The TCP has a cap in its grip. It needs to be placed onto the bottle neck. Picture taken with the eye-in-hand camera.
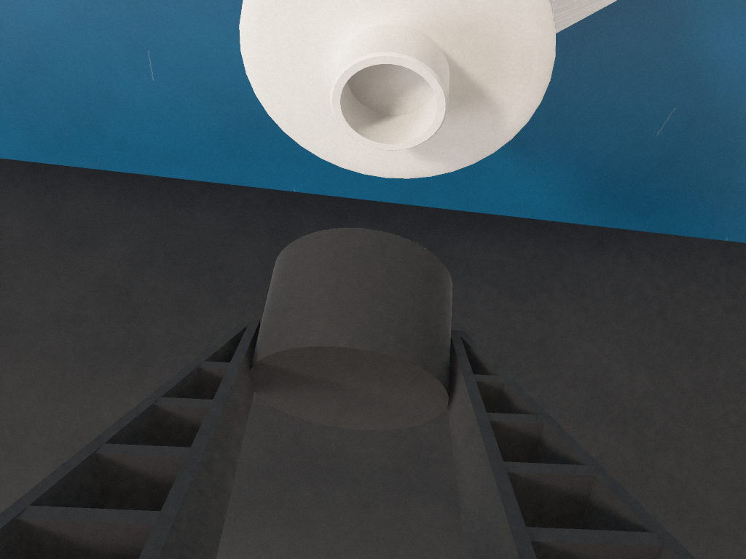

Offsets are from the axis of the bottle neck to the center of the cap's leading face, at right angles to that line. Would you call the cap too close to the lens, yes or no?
No

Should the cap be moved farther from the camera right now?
No

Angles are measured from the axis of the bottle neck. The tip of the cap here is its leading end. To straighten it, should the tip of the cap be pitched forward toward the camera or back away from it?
The tip should be pitched back away from the camera.

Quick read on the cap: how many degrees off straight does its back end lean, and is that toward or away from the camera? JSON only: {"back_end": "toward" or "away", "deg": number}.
{"back_end": "away", "deg": 3}
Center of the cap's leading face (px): (362, 282)
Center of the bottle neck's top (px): (388, 106)
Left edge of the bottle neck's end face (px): (332, 98)
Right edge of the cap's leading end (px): (450, 294)
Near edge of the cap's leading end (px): (370, 228)
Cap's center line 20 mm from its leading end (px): (348, 391)
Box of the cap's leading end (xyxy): [275, 227, 452, 326]

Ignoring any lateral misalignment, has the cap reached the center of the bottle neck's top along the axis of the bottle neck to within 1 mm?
No
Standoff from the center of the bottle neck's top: 39.9 mm
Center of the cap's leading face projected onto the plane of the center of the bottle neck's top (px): (384, 130)
